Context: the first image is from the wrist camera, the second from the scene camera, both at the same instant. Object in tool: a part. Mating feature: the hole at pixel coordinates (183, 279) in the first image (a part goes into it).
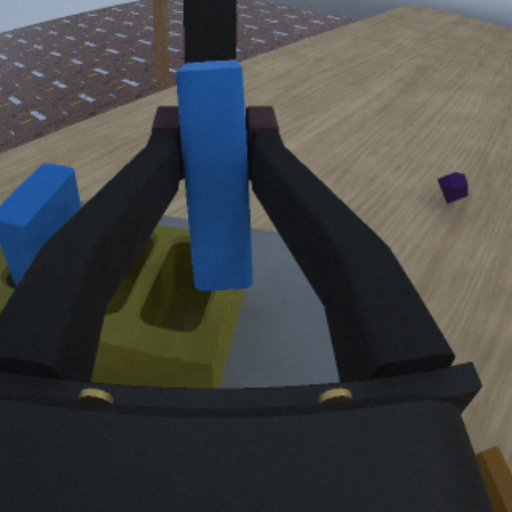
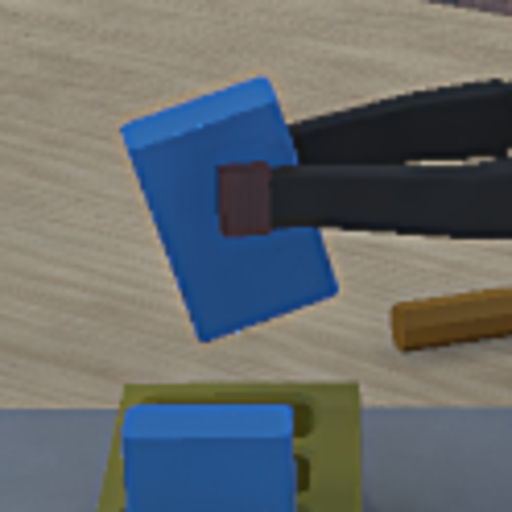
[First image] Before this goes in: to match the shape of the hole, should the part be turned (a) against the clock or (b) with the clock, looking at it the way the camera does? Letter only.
b
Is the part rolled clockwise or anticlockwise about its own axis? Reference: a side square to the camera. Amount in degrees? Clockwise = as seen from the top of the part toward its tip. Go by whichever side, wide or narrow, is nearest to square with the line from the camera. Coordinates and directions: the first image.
clockwise, 1°
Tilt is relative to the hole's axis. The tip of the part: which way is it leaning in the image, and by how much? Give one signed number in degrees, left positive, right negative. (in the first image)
-3°
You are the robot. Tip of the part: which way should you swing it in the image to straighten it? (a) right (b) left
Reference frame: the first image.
b
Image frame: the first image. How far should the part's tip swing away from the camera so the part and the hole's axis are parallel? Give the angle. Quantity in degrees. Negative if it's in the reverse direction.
16
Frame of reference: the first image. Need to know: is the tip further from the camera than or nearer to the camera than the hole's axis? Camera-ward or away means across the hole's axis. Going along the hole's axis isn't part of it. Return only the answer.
nearer
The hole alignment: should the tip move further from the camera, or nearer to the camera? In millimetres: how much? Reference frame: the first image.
further, 16.1 mm
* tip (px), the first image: (223, 257)
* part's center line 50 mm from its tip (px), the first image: (214, 120)
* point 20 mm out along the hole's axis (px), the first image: (181, 244)
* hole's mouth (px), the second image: (227, 415)
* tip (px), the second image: (265, 305)
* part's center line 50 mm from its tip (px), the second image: (216, 166)
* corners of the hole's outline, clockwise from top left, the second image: (145, 396), (314, 395), (312, 435), (137, 436)
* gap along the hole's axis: 27.7 mm
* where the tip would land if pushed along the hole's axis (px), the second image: (268, 385)
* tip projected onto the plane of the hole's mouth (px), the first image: (222, 307)
